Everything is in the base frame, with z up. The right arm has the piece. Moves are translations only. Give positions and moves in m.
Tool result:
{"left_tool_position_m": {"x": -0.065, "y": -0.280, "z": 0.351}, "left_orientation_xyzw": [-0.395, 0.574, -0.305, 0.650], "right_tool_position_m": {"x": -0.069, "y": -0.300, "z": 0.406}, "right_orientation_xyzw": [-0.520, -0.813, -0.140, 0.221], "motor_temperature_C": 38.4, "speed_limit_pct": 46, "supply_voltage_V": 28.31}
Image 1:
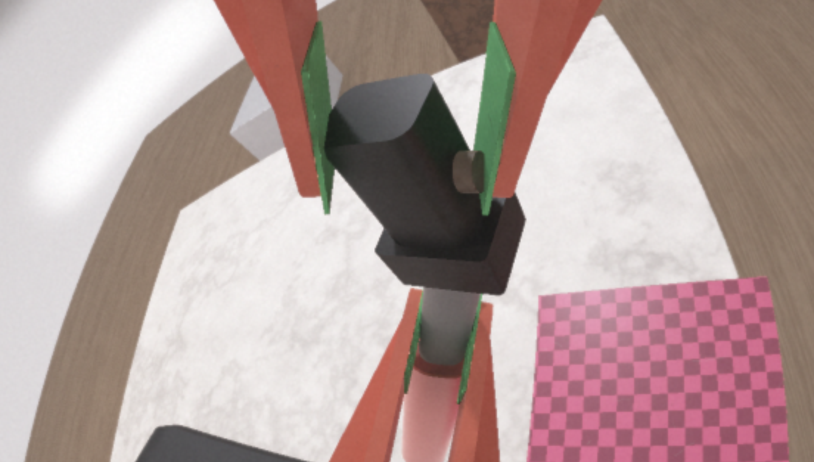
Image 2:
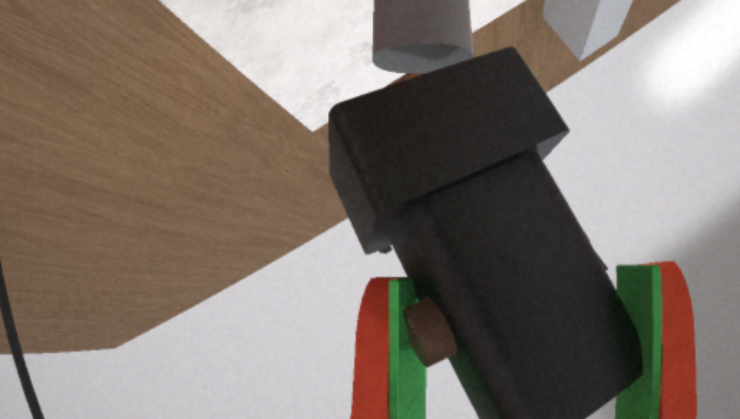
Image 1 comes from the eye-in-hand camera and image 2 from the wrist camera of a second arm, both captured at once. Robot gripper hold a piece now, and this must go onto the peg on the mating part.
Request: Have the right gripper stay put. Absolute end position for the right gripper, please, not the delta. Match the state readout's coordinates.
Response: {"x": -0.069, "y": -0.300, "z": 0.406}
